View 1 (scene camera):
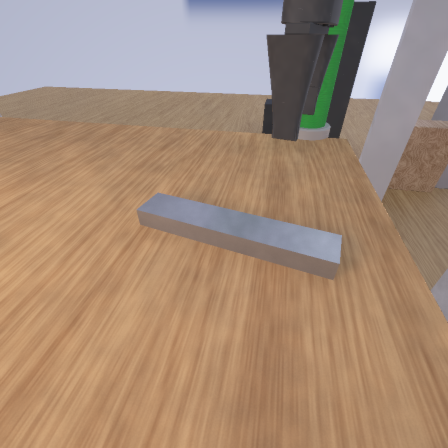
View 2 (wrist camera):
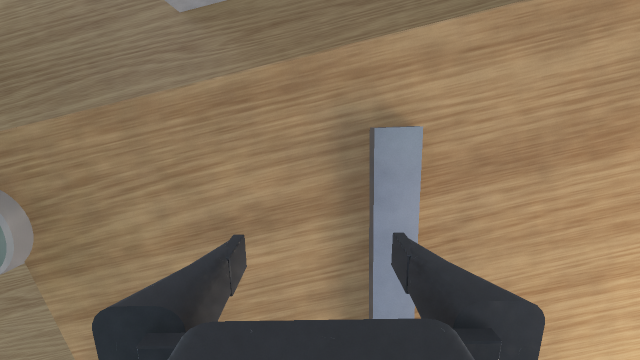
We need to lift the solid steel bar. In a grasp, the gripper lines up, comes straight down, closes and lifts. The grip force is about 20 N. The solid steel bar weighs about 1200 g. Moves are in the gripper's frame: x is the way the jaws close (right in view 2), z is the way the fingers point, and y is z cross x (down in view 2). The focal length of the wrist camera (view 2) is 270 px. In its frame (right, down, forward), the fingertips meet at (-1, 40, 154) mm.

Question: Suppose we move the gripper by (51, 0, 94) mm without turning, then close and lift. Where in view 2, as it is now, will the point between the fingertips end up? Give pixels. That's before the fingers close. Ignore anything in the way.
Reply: (375, 201)

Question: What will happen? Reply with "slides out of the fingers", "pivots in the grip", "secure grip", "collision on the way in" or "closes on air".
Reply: pivots in the grip
